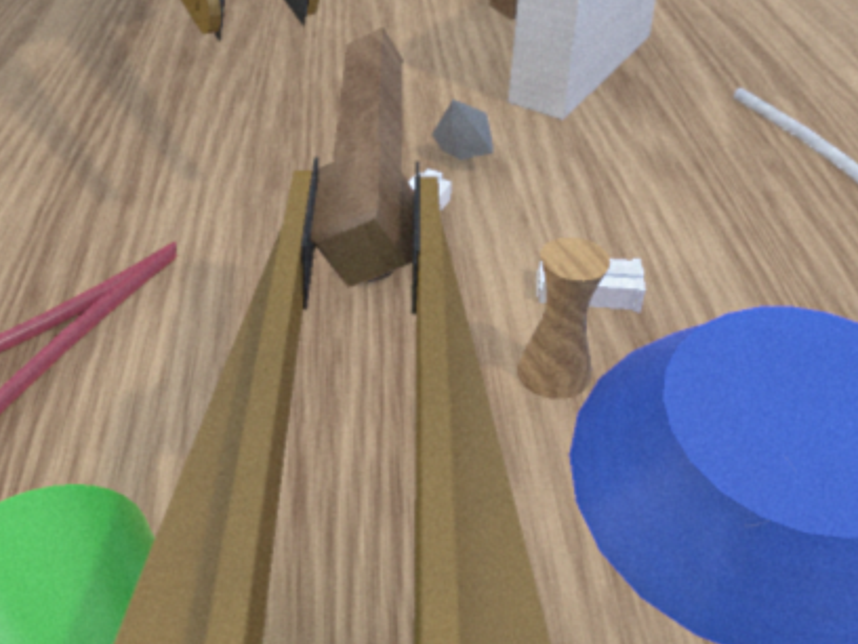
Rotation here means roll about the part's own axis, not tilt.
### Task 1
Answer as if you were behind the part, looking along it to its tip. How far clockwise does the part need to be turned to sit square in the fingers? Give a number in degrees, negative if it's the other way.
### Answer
31
